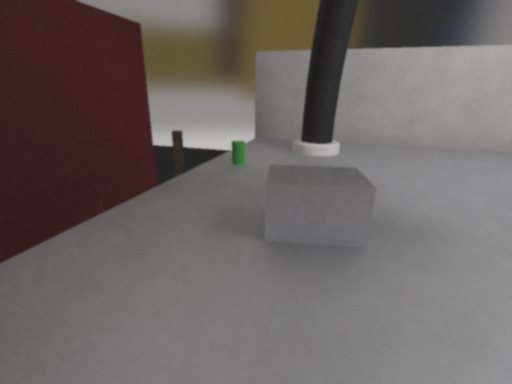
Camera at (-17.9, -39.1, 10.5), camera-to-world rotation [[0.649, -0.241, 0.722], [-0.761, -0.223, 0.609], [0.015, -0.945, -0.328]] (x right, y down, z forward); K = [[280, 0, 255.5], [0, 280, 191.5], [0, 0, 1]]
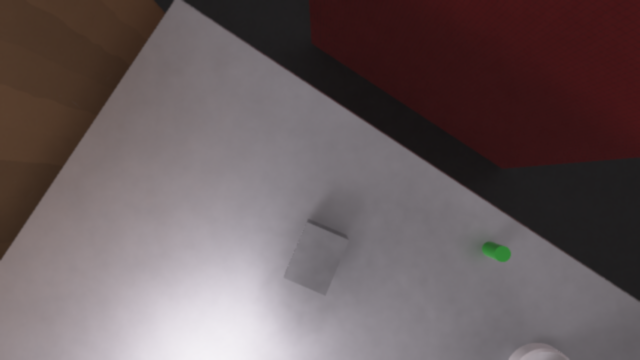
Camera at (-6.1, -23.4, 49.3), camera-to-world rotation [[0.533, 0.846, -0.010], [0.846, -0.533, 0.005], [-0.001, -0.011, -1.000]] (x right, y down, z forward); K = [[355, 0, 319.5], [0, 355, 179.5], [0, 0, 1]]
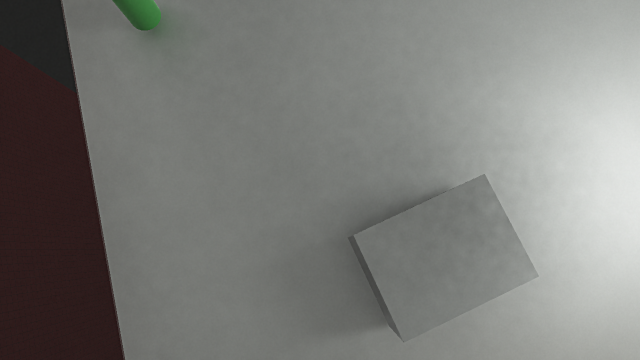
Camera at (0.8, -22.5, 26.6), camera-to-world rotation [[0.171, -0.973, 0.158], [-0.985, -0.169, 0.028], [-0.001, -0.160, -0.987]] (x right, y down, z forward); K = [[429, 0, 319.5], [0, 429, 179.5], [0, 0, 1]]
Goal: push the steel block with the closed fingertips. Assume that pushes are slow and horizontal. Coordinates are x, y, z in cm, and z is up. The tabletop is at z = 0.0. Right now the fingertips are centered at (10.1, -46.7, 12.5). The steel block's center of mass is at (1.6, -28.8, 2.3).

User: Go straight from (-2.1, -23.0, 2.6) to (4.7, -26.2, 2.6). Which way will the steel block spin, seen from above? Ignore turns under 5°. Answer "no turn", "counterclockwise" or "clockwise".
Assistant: clockwise
